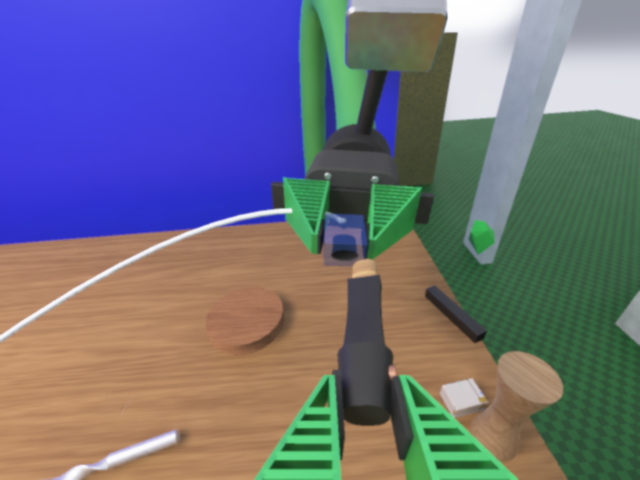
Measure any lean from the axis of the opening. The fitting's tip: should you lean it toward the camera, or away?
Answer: toward

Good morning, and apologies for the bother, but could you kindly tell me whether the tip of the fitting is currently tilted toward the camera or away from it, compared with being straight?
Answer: Away

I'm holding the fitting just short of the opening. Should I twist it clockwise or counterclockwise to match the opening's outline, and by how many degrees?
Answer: Clockwise, 16 degrees.

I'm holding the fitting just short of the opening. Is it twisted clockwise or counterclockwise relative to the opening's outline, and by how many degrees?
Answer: Counterclockwise, 16 degrees.

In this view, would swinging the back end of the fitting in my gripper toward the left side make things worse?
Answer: Yes

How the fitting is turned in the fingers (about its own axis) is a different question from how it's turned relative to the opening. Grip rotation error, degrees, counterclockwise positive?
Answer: +16°

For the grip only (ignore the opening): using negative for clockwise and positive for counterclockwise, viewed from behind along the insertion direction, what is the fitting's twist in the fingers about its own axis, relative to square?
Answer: 16°

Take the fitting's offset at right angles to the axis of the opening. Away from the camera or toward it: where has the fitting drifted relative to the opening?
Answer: Away from it

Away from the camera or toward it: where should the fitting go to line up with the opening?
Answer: Toward it

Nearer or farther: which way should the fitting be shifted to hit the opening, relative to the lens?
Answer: Nearer

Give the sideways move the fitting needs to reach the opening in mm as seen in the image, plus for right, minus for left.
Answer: -11 mm
